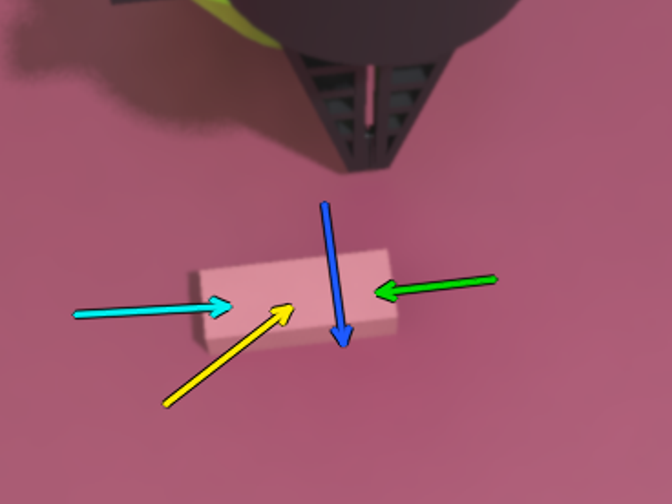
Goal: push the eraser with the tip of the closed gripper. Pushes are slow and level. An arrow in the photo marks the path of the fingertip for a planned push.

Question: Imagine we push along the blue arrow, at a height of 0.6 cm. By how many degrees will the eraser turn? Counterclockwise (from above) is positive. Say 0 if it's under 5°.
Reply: -45
